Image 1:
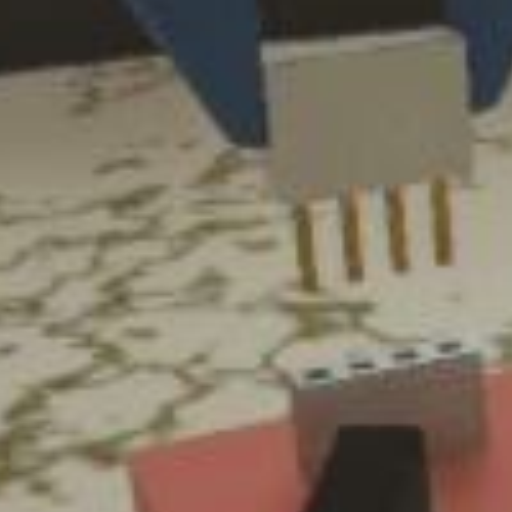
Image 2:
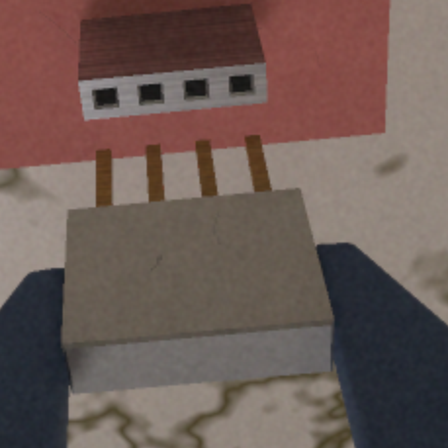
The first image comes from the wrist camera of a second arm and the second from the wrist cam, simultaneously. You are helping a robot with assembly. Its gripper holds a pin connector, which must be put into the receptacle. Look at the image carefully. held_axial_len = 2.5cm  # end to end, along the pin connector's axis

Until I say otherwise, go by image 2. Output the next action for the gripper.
It's lined up and straight, so guide it straight in.

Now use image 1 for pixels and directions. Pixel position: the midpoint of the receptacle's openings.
(384, 360)

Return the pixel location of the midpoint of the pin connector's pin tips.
(377, 276)

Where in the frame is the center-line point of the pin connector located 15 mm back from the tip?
(365, 140)

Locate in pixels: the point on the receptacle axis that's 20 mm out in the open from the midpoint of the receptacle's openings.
(367, 182)

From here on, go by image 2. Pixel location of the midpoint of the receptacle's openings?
(173, 92)

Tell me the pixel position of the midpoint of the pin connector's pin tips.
(178, 148)

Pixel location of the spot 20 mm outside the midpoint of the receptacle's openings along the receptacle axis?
(187, 224)

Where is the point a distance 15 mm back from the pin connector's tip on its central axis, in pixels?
(189, 261)

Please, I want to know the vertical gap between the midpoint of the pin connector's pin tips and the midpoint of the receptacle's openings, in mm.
9.7

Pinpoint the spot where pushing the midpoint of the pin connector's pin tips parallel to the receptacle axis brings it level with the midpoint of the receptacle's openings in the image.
(172, 90)

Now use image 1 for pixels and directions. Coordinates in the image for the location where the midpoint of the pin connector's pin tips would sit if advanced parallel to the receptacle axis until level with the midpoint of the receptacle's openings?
(386, 360)
